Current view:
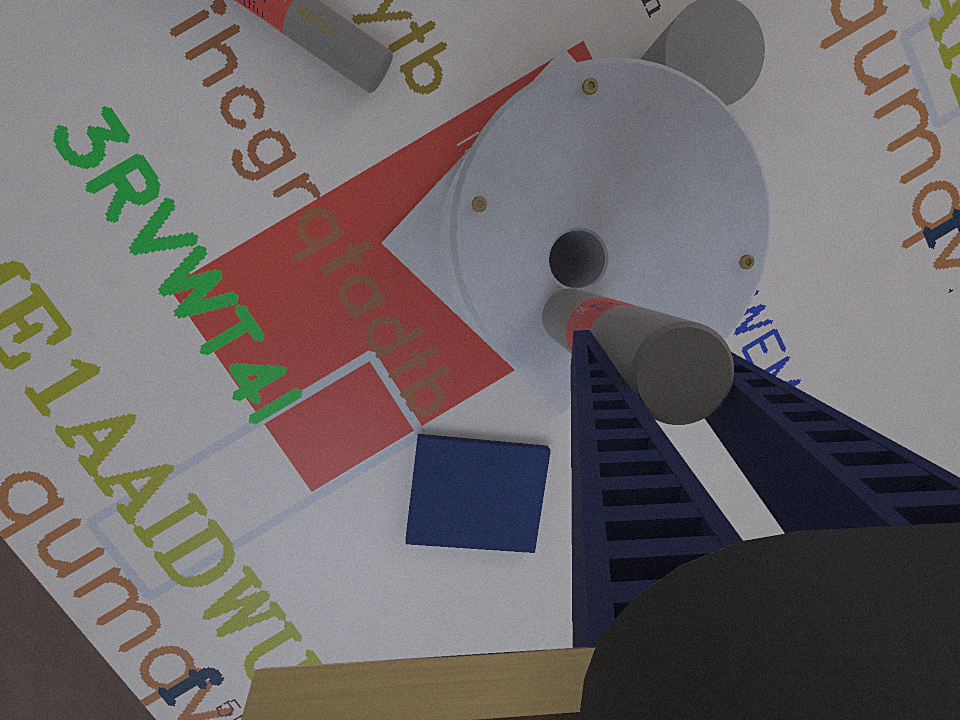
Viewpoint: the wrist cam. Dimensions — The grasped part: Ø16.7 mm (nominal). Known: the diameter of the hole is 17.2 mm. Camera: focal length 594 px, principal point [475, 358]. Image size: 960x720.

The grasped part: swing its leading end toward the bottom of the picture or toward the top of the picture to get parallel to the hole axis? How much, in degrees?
1 degree down

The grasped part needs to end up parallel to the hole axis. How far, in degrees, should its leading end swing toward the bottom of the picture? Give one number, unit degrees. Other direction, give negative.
+1

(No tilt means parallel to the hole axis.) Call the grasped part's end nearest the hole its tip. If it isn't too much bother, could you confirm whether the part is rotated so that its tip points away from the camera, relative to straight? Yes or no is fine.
Yes

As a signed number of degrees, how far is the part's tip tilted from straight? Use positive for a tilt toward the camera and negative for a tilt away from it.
-3°

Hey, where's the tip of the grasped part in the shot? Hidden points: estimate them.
[569, 316]

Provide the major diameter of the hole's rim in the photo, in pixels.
59

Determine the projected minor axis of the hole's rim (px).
55

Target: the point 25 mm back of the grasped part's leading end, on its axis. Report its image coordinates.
[589, 326]

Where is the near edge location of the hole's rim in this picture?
[550, 254]

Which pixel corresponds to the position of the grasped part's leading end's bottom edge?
[564, 340]

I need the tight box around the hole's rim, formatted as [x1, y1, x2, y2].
[550, 230, 605, 288]

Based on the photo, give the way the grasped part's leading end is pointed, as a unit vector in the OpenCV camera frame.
[-0.05, -0.18, 0.98]

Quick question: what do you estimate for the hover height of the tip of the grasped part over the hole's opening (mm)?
2.0

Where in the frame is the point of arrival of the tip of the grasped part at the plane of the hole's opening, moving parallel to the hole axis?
[567, 315]
